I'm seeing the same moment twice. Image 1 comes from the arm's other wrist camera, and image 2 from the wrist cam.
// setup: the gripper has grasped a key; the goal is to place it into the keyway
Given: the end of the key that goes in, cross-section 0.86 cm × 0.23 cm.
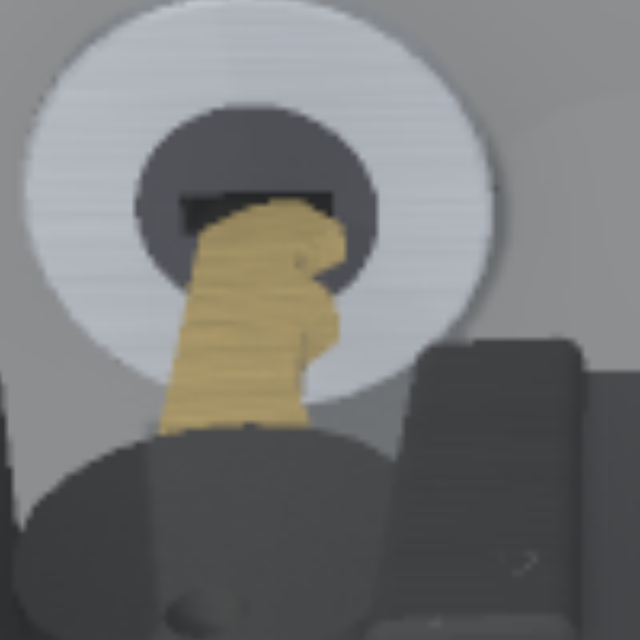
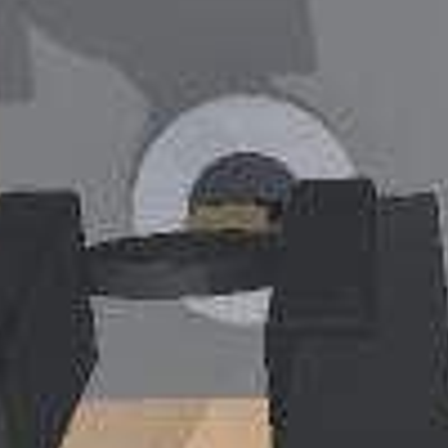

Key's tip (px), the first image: [280, 219]
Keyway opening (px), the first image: [257, 213]
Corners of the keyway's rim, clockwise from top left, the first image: [179, 193], [331, 191], [334, 232], [183, 235]
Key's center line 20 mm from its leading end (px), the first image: [250, 401]
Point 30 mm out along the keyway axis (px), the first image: [202, 495]
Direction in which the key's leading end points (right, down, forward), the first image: [-0.03, -0.52, 0.85]
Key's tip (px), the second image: [233, 213]
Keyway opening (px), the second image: [247, 211]
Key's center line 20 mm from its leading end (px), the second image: [211, 238]
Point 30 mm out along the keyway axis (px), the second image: [215, 253]
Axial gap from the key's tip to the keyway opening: 1.1 mm
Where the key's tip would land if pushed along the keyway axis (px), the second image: [234, 212]
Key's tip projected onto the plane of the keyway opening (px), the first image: [282, 211]
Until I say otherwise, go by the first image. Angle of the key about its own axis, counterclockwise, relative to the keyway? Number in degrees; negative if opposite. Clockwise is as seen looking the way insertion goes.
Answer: 1
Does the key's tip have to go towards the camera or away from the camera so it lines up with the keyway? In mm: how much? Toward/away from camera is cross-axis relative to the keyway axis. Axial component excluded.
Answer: 0.4 mm away
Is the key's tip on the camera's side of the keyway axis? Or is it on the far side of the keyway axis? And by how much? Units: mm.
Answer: 0.4 mm to the camera's side
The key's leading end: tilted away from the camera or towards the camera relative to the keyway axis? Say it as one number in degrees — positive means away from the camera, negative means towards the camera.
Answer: 0
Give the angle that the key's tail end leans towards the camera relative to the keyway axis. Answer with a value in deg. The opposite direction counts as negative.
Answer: 0
